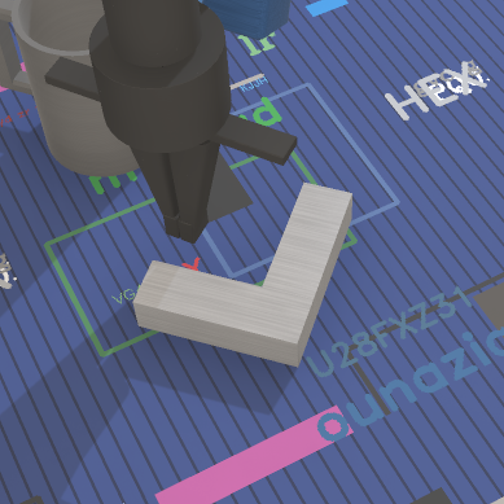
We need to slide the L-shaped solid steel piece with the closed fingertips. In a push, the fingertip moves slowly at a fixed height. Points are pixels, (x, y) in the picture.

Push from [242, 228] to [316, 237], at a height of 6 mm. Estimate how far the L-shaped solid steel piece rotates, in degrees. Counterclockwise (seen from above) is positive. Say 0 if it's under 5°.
-20
